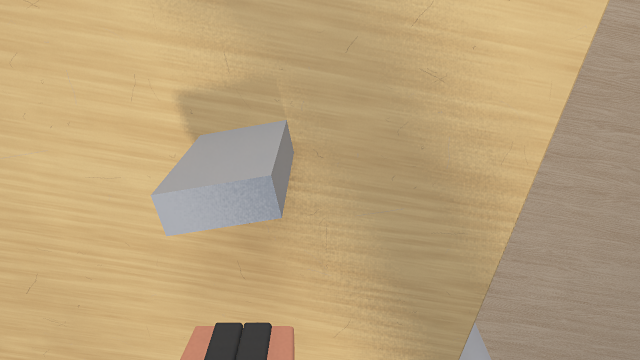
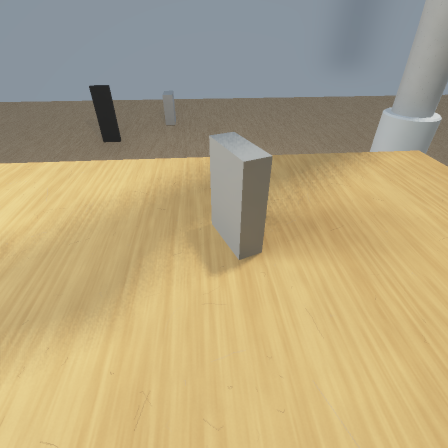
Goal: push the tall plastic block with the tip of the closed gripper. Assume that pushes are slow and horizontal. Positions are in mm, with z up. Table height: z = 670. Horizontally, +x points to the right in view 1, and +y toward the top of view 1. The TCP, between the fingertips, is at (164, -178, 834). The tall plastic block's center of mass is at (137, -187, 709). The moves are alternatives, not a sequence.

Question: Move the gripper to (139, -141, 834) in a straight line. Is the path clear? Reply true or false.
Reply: true

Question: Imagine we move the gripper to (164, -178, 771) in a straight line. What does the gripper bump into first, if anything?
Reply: Nothing
